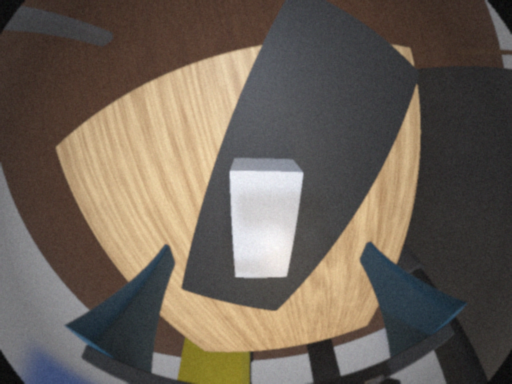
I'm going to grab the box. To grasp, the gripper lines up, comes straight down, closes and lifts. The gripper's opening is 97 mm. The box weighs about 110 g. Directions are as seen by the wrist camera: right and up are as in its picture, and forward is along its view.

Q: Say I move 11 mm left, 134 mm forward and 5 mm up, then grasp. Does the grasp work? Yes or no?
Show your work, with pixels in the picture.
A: Open fingertips: (211, 213) and (293, 213)
Their height above the table: 18 mm
Way in: clear.
The fingers overlap it by 29 mm from their tips.
Width at the pads: 65 mm
Once gripped, the pads press on it head-on.
Weight: about 110 g
Center of mass: (262, 223), 10 mm horizontally from the middle of where it's gripped
The pads can hold that.
Answer: Yes

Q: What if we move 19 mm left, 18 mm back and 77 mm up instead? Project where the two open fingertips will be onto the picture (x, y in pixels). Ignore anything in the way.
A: (128, 92) and (342, 86)

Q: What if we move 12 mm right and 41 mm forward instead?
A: (214, 236) and (347, 233)

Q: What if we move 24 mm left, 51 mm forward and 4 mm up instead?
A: (172, 225) and (299, 228)

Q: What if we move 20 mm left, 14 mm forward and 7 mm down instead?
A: (154, 254) and (319, 258)
